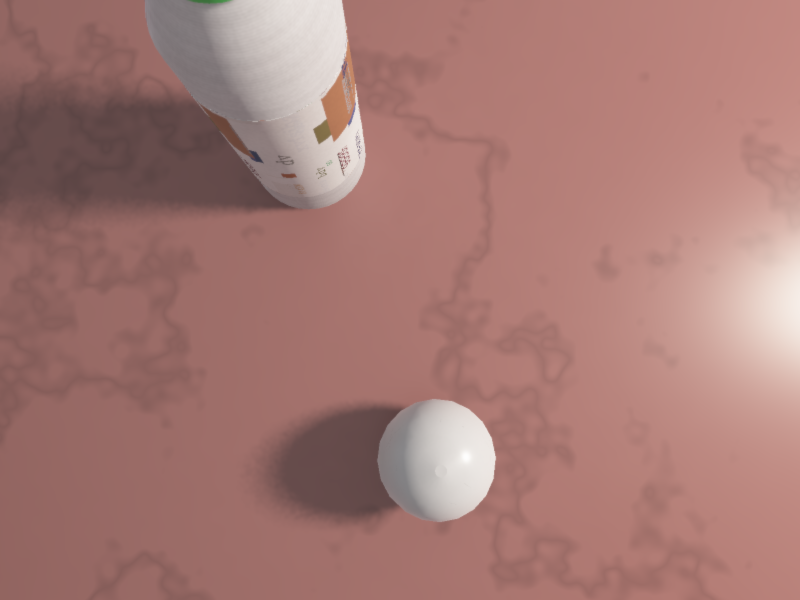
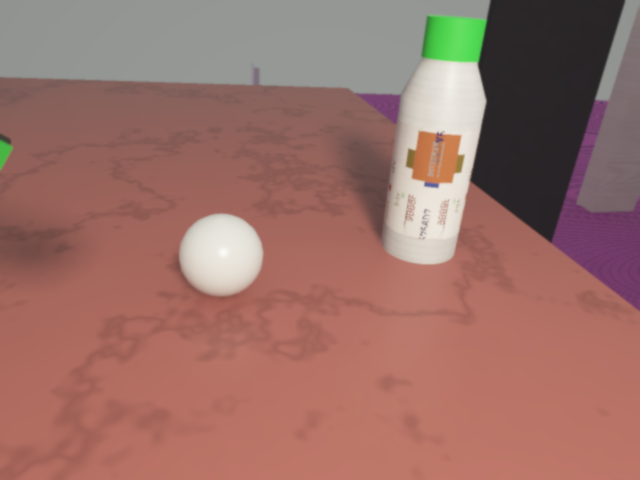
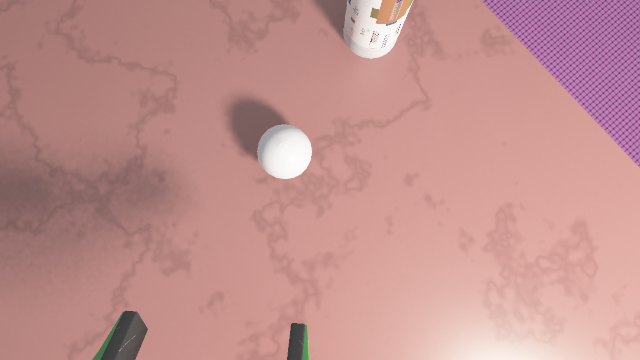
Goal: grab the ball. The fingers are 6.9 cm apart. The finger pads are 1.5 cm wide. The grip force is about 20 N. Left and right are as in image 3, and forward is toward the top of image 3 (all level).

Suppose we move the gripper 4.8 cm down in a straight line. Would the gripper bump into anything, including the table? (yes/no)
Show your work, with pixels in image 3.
Path of the gripper's tip: (217, 325) to (239, 303)
Height above the table: 9.0 cm to 4.2 cm
Nothing is in the way.
Answer: no
